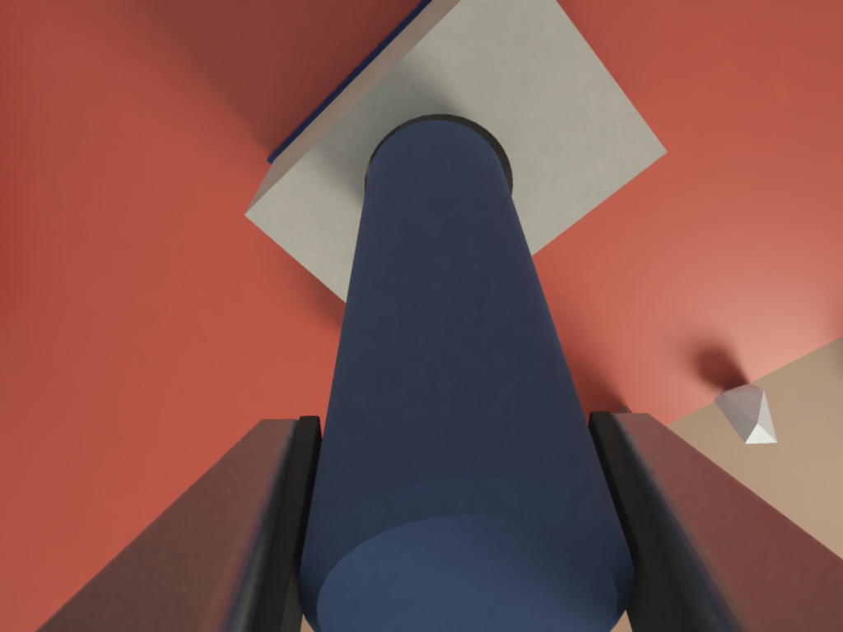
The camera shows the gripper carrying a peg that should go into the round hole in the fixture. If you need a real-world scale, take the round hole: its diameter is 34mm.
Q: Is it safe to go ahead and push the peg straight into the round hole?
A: Yes. It's lined up and straight, so push it straight in.
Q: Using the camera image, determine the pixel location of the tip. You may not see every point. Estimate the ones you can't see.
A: (435, 185)
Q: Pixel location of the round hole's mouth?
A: (438, 188)
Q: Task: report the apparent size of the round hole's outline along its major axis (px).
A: 148
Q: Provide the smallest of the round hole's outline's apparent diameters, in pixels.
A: 140
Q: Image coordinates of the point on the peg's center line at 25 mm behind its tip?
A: (438, 232)
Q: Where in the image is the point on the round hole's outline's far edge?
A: (444, 254)
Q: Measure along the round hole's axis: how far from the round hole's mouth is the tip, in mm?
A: 0 mm
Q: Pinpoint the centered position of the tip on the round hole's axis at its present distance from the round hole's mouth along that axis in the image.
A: (438, 189)
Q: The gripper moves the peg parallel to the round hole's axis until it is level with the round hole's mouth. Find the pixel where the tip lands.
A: (435, 185)
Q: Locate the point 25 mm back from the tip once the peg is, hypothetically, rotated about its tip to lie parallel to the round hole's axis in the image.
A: (438, 232)
